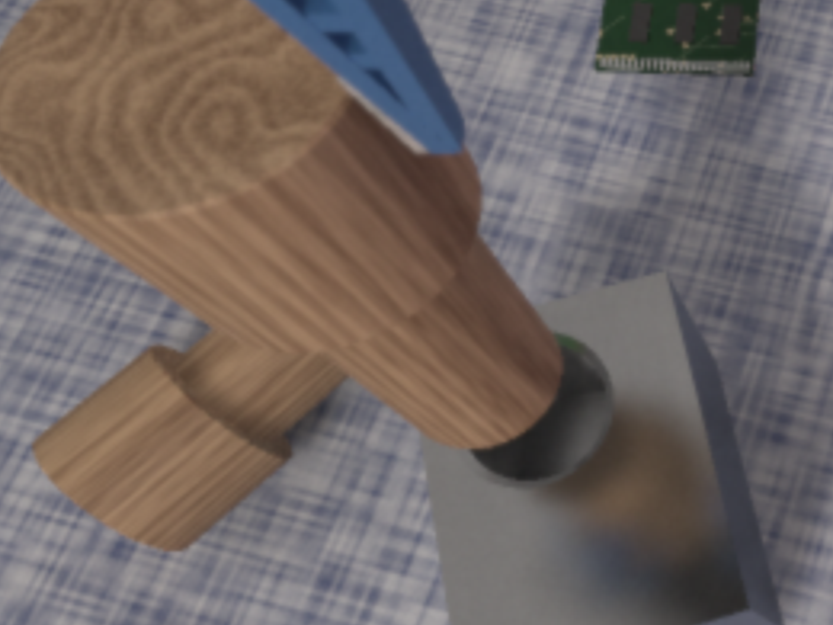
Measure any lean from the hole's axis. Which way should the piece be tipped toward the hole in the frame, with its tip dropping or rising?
rising

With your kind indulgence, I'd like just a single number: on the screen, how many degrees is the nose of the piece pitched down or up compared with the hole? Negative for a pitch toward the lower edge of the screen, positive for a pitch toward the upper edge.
-6°
